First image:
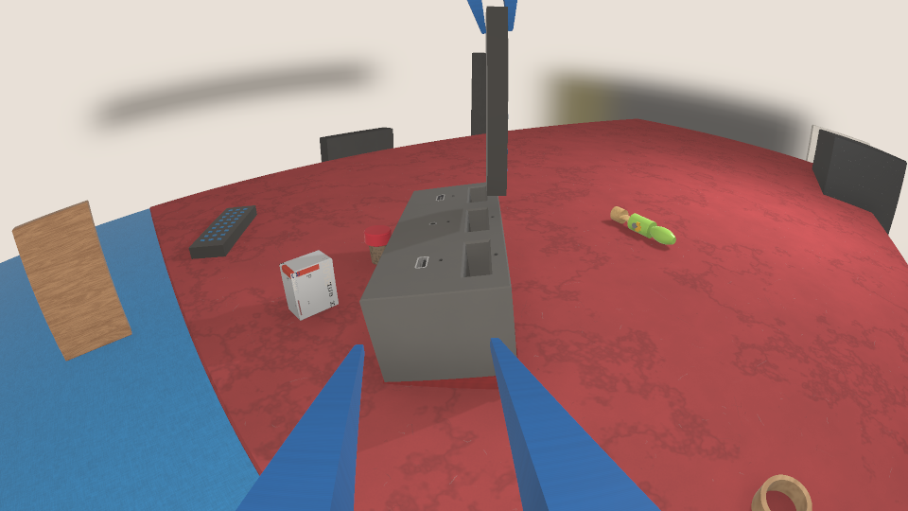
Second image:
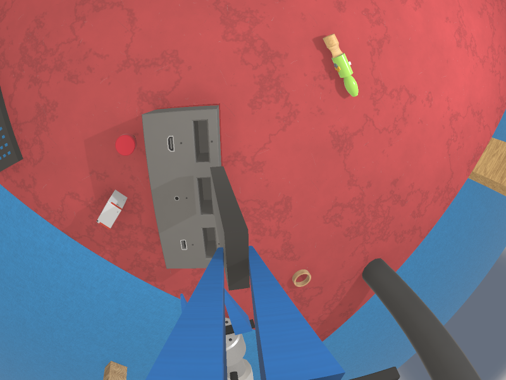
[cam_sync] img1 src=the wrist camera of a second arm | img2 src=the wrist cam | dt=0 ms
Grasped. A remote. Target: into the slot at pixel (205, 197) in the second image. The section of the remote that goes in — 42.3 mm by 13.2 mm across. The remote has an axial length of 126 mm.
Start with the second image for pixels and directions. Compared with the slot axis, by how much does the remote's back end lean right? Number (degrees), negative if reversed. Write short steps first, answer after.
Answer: Tip at (217, 186)
50 mm back along its center line: (223, 207)
If it were straight, that would be at (215, 208)
The difference has a component of 7.1 px right
At about 1.2 px/mm, that's 7.1 / 1.2 = 5.9 mm
Its back end leans asin(5.9 / 50) = 7° that way, so its tip points left
Answer: 7
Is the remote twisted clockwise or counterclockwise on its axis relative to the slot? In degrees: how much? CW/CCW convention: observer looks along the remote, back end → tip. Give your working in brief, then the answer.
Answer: Across its tip, its midline runs from (211, 187) to (224, 186)
Matched to the slot, that would run from (211, 187) to (224, 186)
So it's rolled about 0°
Answer: 0°
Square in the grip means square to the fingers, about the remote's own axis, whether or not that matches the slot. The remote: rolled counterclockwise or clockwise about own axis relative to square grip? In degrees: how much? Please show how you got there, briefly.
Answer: Across its tip, its midline runs from (211, 187) to (224, 186)
Square in the fingers, that would run from (211, 187) to (224, 186)
So it's rolled about 0°
Answer: 0°
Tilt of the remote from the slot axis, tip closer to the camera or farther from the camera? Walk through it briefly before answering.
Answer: Tip at (217, 186)
50 mm back along its center line: (223, 207)
If it were straight, that would be at (215, 208)
The difference has a component of 2.0 px closer to the camera
At about 1.09 px/mm, that's 2.0 / 1.09 = 1.8 mm
Its back end leans asin(1.8 / 50) = 2° that way, so its tip points farther from the camera
Answer: Farther
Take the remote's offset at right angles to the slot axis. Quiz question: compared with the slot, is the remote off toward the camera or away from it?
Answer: Toward it
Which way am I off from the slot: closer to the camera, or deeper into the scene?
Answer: Closer to the camera.
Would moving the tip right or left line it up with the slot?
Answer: Left
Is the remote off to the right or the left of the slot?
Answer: It's off to the right.
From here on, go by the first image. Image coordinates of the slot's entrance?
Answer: (477, 218)
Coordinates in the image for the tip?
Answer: (495, 187)
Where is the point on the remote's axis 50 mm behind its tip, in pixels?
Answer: (496, 119)
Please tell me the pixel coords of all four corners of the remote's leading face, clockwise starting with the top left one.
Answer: (486, 180), (503, 180), (506, 195), (487, 195)
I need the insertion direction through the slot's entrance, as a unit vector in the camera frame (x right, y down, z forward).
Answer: [0.14, 0.89, 0.43]
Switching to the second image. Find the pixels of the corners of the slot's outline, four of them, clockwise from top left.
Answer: (197, 178), (210, 178), (213, 214), (200, 215)
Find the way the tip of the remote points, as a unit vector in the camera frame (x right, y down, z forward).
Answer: [-0.21, -0.36, 0.91]
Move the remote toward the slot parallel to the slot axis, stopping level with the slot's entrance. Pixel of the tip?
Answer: (218, 181)
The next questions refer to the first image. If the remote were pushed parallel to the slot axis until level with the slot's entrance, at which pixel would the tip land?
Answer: (497, 208)
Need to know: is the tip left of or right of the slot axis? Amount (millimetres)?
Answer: Right, 15.9 mm
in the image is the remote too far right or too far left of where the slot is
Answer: too far right
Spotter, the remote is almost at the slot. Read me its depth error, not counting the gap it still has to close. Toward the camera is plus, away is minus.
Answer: -17.3 mm
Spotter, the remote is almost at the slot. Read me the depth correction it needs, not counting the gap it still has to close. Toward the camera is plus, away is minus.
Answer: +17.3 mm
